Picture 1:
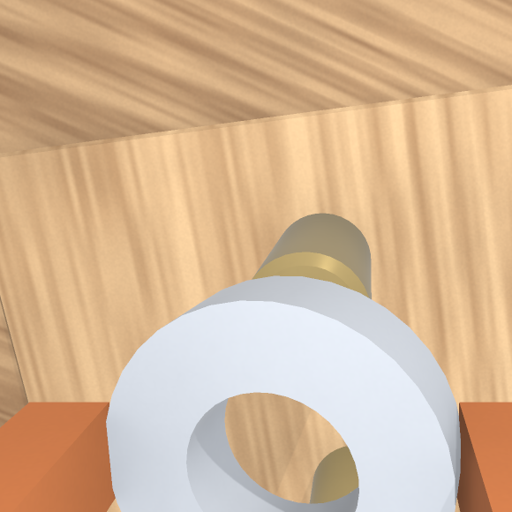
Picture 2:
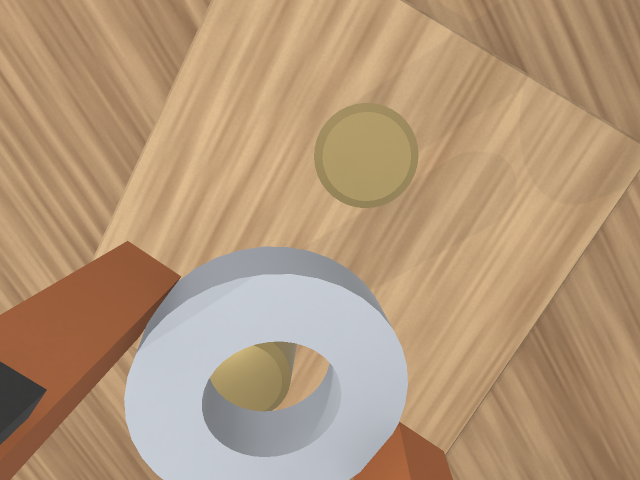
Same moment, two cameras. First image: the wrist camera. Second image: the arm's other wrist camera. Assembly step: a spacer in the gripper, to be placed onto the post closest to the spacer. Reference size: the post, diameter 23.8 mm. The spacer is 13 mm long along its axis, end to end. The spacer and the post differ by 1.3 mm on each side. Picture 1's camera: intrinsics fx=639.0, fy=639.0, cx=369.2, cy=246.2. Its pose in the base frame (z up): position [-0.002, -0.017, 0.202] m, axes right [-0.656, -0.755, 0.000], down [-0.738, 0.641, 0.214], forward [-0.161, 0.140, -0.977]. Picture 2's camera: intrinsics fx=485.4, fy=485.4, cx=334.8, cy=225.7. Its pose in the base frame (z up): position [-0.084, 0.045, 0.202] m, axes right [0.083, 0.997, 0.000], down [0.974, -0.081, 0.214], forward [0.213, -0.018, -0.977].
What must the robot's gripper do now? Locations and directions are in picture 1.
Tilt the spacer's back end 12° right and 3° to the near side, pivoting on its leading end. Shift the spacer 0.37 cm left and 1.46 cm to the near side. Then guide it straight on.
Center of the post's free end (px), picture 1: (305,319)
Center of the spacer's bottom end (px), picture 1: (299,431)
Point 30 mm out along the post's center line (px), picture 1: (283,391)
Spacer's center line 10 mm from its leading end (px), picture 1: (278,464)
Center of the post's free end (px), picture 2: (242,380)
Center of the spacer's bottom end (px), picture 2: (269,360)
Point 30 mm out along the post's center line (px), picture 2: (212,464)
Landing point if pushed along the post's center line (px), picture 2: (277,334)
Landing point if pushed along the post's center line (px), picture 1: (307,396)

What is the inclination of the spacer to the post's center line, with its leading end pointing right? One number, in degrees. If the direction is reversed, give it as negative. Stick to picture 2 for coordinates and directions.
-12

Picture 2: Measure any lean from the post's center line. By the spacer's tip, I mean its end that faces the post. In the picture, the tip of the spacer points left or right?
left
